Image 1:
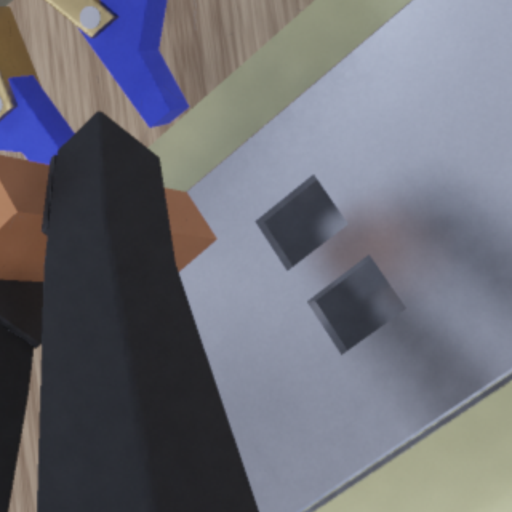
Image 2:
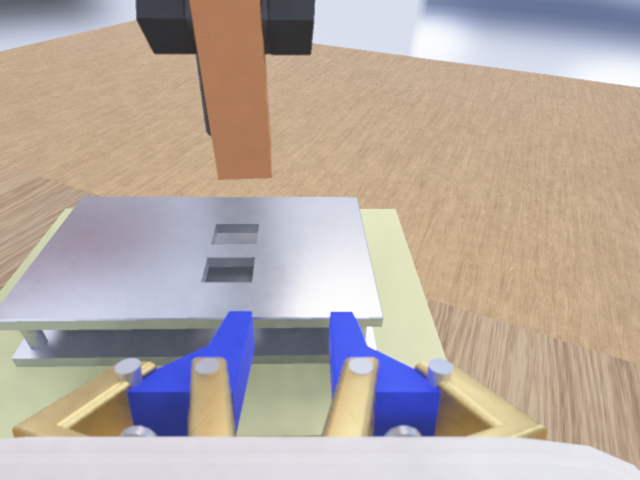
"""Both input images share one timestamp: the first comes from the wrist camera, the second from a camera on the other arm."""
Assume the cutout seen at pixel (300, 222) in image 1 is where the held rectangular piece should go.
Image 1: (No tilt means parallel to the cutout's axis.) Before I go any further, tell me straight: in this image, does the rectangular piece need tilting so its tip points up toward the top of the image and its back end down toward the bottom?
Yes
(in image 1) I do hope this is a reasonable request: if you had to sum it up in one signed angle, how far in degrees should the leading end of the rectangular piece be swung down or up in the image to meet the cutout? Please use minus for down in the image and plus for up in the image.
+2.4°
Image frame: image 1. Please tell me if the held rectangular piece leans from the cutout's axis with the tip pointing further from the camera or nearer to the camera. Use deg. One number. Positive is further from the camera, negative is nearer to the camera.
-0.3
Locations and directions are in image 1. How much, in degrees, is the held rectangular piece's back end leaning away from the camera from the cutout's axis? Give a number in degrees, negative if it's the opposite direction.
0.3
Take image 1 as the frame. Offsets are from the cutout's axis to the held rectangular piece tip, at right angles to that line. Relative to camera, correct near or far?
Near
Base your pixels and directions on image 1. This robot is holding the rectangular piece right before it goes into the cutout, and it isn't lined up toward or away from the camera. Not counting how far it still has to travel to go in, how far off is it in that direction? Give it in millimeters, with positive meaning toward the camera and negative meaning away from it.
-6.9 mm
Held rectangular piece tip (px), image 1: (173, 240)
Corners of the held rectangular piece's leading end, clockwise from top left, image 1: (131, 241), (187, 191), (217, 239), (160, 288)
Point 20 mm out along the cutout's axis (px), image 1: (254, 218)
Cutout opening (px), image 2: (228, 269)
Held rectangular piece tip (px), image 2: (246, 169)
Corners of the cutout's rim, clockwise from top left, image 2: (207, 257), (255, 257), (252, 282), (200, 282)
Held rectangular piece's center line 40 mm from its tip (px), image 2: (227, 2)
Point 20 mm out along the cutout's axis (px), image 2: (222, 218)
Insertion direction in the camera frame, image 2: [-0.02, 0.80, 0.60]
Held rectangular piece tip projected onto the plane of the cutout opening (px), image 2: (254, 270)
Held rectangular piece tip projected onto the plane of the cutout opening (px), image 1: (267, 244)
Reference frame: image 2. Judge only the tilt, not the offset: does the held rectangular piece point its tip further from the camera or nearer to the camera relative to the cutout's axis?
Further
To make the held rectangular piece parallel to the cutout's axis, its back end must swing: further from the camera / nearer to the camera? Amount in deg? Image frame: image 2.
Further, 1.9 deg
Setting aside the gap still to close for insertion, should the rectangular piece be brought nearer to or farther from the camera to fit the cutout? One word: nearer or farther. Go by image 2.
farther
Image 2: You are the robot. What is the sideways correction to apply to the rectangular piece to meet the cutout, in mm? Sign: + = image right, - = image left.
-8.0 mm
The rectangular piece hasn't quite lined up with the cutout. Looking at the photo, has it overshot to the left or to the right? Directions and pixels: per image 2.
It has overshot to the right.
